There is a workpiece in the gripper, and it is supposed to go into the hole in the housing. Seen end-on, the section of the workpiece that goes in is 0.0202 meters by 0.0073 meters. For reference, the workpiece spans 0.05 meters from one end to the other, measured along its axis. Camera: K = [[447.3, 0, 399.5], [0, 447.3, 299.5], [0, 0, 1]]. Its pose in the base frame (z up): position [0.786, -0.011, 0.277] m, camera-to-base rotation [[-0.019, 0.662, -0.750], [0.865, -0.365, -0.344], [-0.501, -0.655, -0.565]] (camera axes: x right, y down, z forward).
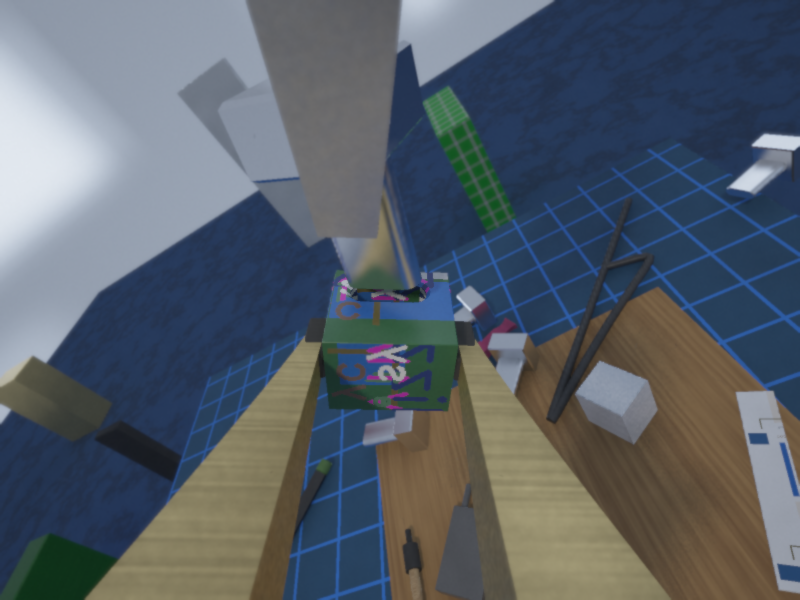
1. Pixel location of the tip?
(384, 281)

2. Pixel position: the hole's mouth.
(388, 290)

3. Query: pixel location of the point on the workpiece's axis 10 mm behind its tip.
(374, 248)

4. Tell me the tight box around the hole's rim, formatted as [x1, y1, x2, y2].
[350, 281, 426, 300]

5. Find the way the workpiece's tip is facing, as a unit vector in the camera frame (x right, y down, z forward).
[0.23, 0.77, 0.59]

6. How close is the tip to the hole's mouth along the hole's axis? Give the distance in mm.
6.3 mm

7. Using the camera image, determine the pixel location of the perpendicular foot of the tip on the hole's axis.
(388, 271)

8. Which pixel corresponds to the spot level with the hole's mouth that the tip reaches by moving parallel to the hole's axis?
(384, 300)

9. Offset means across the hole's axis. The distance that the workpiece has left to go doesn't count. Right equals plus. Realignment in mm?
1.0 mm

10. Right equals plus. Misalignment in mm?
-1.0 mm

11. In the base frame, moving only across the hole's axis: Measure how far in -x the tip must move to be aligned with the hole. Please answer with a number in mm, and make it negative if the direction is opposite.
+4.4

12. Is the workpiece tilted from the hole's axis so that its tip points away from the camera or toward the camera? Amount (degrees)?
Toward, 2°

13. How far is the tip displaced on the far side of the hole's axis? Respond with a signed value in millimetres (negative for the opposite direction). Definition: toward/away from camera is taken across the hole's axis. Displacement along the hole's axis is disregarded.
-4.4

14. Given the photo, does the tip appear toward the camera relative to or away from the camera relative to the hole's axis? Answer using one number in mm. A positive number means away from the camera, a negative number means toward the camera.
-4.4

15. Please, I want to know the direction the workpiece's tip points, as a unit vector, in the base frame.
[0.06, -0.28, -0.96]

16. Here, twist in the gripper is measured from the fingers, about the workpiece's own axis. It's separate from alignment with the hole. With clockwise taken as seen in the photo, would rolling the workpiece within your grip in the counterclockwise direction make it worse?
No

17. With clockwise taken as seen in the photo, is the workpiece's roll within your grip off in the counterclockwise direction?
No

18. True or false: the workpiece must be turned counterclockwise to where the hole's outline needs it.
True

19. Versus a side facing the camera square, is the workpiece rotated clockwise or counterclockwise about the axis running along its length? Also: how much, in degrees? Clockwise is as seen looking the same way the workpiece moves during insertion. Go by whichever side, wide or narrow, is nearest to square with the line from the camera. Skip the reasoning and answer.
Clockwise, 32°
